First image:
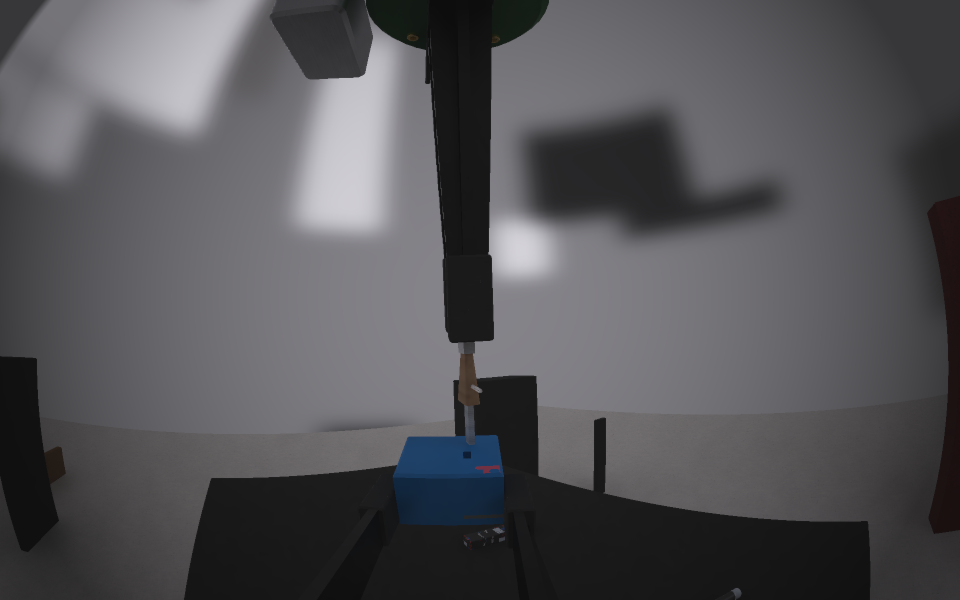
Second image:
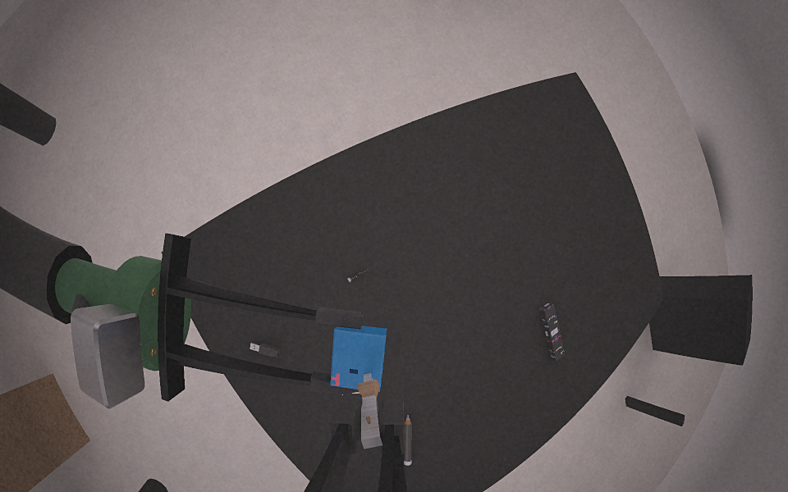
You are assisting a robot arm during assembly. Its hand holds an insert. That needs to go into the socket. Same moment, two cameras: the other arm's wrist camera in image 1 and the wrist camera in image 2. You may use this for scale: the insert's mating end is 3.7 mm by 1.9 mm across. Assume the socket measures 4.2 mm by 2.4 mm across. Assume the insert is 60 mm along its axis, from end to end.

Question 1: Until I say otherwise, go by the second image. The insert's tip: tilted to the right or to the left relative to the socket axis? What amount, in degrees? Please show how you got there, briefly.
Tip at (367, 375)
50 mm back along its center line: (370, 426)
If it were straight, that would be at (352, 425)
The difference has a component of 17.1 px to the right
At about 3.04 px/mm, that's 17.1 / 3.04 = 5.6 mm
Its tail end leans asin(5.6 / 50) = 6° that way, so its tip points to the left
So: Left, 6°
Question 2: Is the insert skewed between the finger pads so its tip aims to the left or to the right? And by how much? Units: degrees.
Left, 7°
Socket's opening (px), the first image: (466, 455)
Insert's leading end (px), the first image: (470, 443)
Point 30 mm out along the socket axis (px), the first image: (462, 358)
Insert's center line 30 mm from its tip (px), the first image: (466, 349)
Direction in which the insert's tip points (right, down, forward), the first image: [0.04, 1.00, -0.04]
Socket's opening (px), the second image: (353, 371)
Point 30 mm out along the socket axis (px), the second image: (342, 395)
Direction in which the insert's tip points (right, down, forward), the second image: [-0.09, 0.09, 0.99]
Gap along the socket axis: 0.3 mm
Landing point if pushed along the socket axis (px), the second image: (367, 375)
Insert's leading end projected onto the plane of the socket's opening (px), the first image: (470, 443)
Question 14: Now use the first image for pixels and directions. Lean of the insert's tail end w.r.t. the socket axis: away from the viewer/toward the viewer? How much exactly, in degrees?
Away, 7°
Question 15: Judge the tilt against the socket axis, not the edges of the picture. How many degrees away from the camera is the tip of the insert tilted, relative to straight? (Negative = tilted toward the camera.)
-7°
